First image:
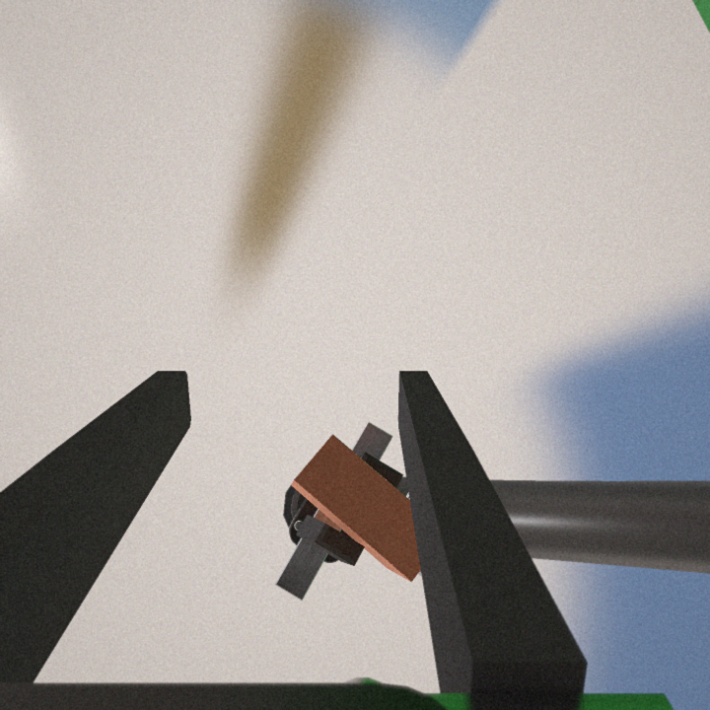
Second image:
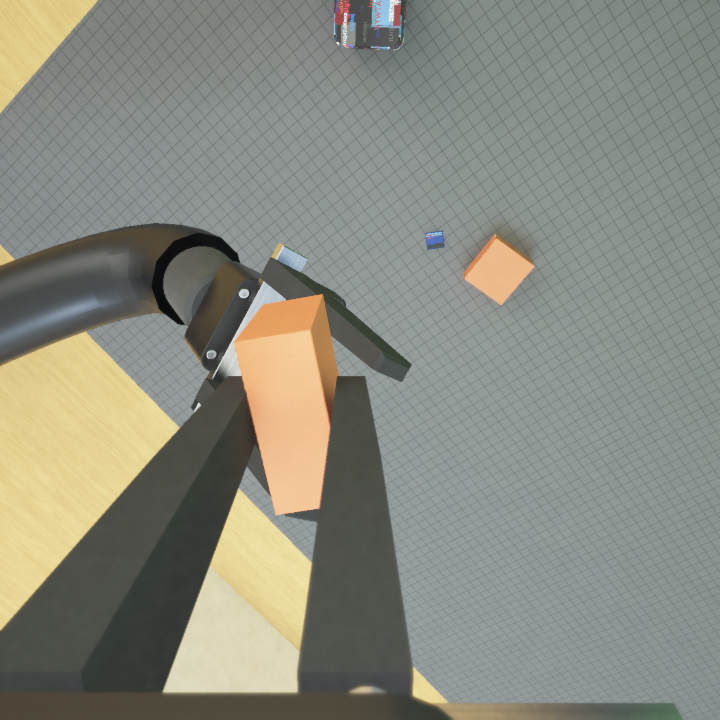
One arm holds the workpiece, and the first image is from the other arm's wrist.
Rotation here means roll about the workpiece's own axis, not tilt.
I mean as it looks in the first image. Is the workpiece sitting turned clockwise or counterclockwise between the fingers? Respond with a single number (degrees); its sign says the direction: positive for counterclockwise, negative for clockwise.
-10
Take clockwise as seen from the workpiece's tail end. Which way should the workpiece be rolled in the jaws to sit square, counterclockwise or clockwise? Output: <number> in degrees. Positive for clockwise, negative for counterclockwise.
+10
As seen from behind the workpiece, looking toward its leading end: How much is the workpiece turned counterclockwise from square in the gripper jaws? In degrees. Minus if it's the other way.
+10
